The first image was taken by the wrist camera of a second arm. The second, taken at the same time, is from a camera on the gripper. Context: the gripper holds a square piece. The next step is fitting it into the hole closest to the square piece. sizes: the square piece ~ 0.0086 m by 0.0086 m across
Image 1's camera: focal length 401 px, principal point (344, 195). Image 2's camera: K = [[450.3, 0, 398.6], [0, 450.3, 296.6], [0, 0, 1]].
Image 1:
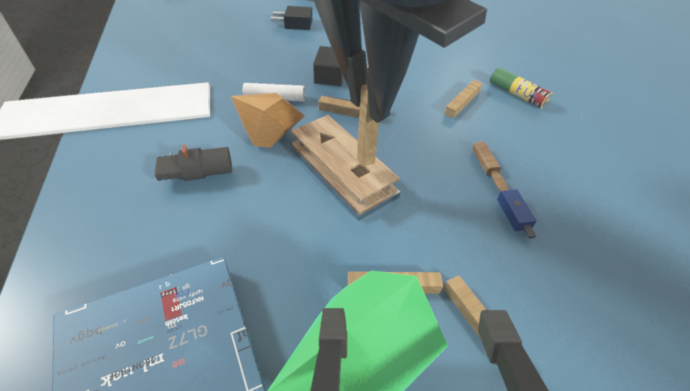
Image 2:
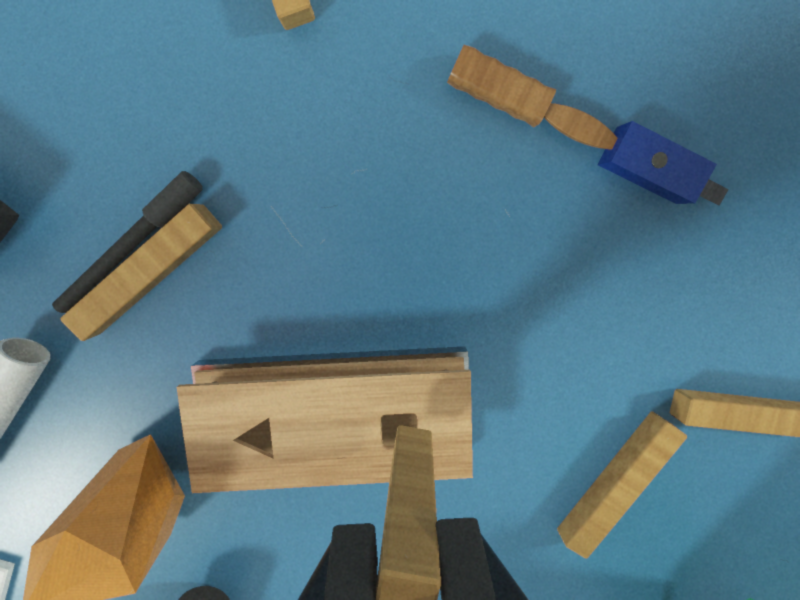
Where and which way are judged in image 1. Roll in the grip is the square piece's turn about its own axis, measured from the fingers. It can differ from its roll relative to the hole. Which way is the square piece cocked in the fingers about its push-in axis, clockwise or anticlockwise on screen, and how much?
clockwise, 12.2°

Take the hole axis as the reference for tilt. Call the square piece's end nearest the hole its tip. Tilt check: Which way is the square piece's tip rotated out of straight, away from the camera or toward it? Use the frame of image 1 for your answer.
The tip is rotated 4.6° toward the camera.

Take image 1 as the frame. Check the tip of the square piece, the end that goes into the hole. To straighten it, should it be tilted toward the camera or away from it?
Away from it

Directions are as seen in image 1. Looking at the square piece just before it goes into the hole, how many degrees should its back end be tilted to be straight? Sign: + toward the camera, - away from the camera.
+4.6°

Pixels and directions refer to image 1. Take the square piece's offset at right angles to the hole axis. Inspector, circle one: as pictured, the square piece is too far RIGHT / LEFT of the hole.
Right

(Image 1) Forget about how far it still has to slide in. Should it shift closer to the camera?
No

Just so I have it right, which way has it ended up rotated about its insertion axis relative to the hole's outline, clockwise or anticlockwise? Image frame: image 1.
Clockwise

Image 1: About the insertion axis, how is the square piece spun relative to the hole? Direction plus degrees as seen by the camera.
CW 12.1°
